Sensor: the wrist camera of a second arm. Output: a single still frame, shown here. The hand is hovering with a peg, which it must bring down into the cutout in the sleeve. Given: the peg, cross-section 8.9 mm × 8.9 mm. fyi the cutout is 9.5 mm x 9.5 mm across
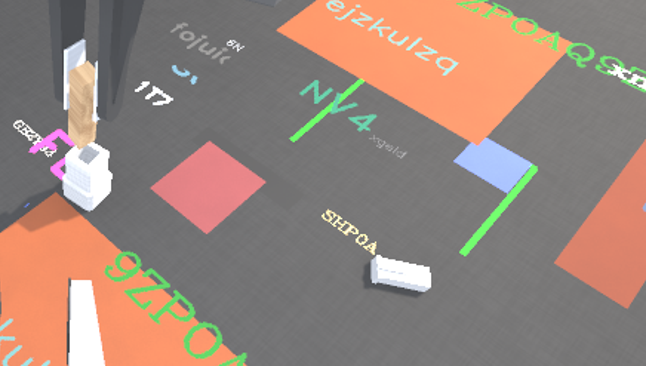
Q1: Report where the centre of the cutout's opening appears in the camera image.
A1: x=86, y=153
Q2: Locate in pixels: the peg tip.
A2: x=81, y=138
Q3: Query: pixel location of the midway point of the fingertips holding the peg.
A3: x=87, y=109
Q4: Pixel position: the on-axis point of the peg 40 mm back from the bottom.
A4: x=85, y=76
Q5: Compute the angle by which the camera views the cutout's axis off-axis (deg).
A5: 41°
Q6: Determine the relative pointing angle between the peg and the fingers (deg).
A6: 21°
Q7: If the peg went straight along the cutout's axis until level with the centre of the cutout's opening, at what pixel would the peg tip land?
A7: x=81, y=152
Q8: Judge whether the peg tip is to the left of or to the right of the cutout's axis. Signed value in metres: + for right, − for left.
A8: -0.0024
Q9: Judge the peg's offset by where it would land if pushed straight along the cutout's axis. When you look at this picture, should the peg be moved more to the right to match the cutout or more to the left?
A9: right
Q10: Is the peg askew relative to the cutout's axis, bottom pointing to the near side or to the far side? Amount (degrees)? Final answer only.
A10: far side, 7°
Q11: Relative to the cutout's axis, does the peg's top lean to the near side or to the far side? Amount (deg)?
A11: near side, 7°
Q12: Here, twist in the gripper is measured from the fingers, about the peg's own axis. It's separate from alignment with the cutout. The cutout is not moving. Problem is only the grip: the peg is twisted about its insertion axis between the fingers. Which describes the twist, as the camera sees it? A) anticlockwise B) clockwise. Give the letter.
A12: B
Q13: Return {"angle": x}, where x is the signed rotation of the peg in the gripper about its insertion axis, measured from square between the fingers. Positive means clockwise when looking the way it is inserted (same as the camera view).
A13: {"angle": 21}
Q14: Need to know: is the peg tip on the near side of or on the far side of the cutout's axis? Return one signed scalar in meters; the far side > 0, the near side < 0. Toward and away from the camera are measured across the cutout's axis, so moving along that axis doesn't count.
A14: 0.0010
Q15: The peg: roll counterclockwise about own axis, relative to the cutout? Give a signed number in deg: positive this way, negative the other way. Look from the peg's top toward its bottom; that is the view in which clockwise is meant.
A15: -15
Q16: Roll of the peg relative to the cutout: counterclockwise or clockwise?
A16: clockwise
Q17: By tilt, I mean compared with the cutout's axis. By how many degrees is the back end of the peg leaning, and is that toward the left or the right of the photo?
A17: 3°, toward the right.
